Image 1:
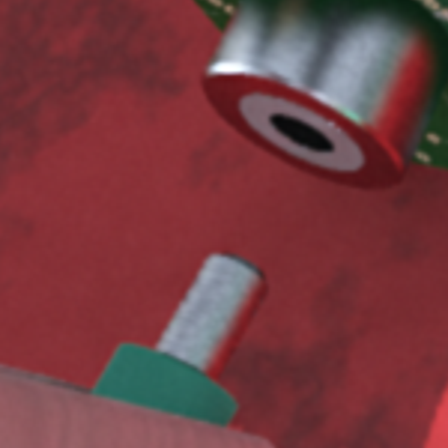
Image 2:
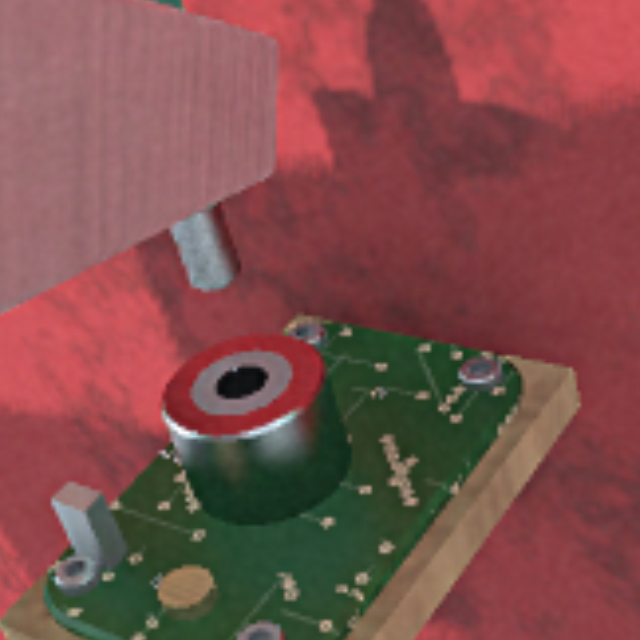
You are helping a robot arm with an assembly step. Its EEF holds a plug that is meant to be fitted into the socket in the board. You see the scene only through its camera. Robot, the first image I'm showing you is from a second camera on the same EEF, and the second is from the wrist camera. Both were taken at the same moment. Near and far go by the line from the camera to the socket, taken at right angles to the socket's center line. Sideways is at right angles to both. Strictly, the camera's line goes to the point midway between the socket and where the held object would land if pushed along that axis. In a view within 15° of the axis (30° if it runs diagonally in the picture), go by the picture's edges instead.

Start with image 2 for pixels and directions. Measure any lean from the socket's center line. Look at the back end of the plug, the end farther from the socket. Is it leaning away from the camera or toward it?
Toward it

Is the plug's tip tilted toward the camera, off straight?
No.

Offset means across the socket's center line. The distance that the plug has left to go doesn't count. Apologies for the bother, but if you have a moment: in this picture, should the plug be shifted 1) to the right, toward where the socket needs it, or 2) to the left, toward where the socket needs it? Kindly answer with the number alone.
2
